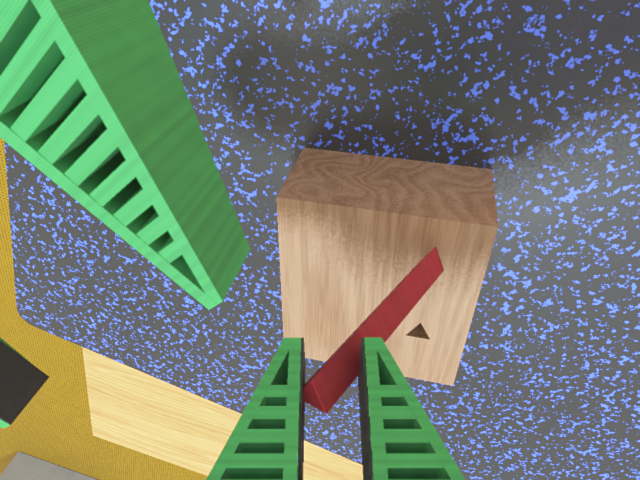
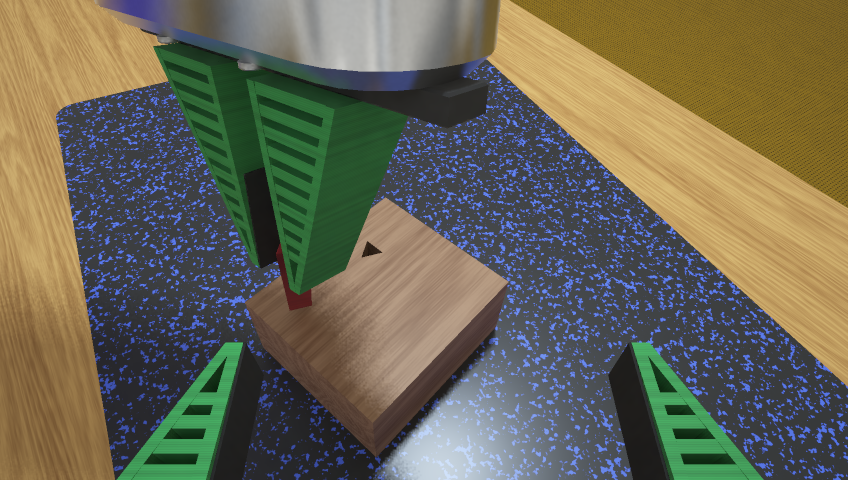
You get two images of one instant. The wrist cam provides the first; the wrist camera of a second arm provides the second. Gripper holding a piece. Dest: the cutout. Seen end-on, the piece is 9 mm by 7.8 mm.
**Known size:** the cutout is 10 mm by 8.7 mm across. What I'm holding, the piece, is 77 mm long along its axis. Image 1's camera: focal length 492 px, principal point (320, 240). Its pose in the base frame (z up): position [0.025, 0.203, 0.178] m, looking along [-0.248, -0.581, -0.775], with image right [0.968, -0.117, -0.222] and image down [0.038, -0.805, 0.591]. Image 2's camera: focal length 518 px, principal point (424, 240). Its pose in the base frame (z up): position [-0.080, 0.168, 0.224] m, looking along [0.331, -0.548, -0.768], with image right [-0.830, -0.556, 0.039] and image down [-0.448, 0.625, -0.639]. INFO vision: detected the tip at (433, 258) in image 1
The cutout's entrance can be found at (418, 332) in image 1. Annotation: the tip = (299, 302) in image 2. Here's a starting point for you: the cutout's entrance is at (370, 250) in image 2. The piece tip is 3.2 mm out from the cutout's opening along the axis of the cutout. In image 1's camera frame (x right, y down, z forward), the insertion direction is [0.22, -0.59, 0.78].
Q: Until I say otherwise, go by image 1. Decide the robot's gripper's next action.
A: Tilt the piece's rear end 19° to the right and 11° further from the camera, pivoting on its tip. Move the piece 3 mm to the left and 41 mm further from the camera. Then push it straight in.
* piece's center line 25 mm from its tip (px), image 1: (403, 292)
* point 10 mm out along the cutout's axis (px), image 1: (417, 351)
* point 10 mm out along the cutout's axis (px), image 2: (369, 236)
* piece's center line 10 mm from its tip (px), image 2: (298, 296)
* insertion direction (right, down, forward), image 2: [-0.04, 0.64, 0.77]
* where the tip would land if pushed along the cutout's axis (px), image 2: (300, 306)
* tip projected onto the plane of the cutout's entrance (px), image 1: (433, 253)
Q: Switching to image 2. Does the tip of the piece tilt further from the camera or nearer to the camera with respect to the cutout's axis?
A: further
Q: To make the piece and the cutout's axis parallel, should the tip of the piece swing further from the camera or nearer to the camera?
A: nearer
